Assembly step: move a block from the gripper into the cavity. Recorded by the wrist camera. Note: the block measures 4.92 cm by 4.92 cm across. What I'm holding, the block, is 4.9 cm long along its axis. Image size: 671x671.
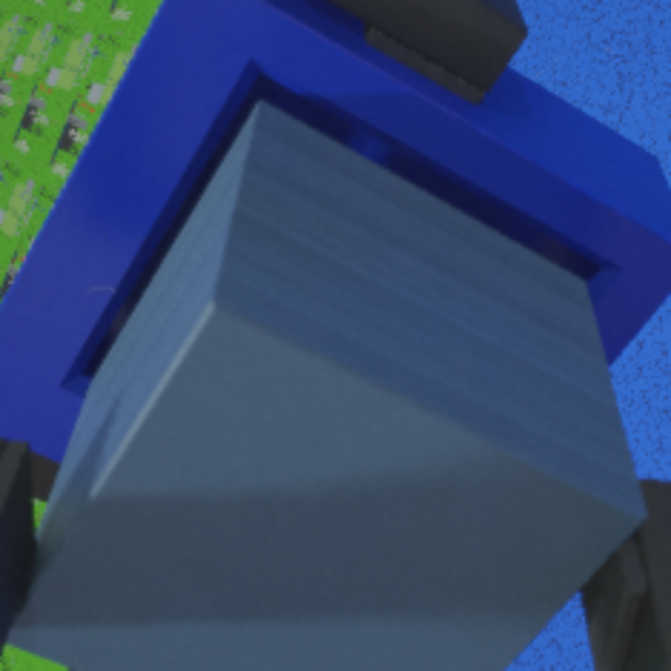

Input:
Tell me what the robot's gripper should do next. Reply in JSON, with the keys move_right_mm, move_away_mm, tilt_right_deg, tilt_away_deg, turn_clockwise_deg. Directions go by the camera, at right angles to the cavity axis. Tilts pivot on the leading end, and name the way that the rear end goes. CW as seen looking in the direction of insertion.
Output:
{"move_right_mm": 0.4, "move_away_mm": -0.2, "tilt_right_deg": 0, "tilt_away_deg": 0, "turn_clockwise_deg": 0}

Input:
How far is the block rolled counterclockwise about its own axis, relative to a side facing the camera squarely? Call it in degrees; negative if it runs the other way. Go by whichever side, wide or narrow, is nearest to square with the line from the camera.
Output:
-26

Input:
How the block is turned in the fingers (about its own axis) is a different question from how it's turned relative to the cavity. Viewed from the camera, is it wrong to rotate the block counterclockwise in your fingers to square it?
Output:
No

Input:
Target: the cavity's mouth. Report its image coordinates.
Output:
[337, 329]

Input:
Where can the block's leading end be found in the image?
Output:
[334, 331]

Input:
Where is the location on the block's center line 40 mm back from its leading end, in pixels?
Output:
[319, 525]

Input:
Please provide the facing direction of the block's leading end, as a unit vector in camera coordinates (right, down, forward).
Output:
[-0.04, -0.52, 0.86]

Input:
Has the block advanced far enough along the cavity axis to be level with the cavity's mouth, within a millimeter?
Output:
Yes

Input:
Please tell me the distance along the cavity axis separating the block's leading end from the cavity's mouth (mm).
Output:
0.2 mm

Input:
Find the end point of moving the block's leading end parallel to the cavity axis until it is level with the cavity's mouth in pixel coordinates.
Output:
[334, 330]
